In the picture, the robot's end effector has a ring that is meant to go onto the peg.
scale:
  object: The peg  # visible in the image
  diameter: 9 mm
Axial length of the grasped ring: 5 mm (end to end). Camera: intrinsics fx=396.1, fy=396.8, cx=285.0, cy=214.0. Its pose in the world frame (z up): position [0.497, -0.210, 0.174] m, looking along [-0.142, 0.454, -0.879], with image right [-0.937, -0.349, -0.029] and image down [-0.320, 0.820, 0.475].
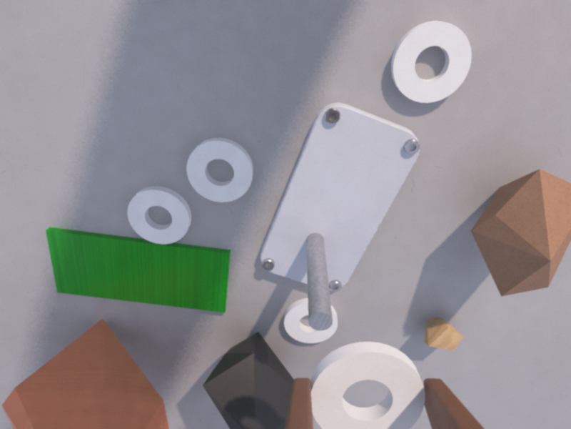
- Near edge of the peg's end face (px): (319, 312)
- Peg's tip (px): (320, 321)
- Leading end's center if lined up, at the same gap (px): (326, 411)
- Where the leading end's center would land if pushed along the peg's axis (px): (349, 300)

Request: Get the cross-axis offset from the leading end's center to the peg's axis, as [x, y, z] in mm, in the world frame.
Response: [5.6, 13.5, 0.0]

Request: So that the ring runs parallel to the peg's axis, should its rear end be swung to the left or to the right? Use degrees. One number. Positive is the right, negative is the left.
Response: -2

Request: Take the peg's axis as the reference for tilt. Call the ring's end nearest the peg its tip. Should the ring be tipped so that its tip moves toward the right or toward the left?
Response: Its tip should move toward the right.

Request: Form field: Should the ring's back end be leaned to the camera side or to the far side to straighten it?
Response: The back end should be leaned 11° to the far side.

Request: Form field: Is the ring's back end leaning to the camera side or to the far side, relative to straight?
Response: The back end leans 11° to the camera side.

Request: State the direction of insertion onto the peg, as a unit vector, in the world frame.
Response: [0.00, 0.00, -1.00]
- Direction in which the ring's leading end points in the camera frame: [0.02, -0.30, 0.95]
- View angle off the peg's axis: 44°
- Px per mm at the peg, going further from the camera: 2.0

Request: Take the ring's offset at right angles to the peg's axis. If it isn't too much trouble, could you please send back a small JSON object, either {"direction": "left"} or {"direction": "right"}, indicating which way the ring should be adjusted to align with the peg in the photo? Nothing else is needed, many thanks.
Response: {"direction": "left"}

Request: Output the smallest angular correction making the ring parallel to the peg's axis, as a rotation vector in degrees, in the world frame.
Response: [-10, -3, 0]

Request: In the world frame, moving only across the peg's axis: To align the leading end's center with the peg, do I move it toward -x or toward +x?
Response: +x
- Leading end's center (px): (364, 388)

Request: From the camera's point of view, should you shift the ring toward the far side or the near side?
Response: The far side

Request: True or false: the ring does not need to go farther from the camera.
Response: False
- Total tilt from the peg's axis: 11°
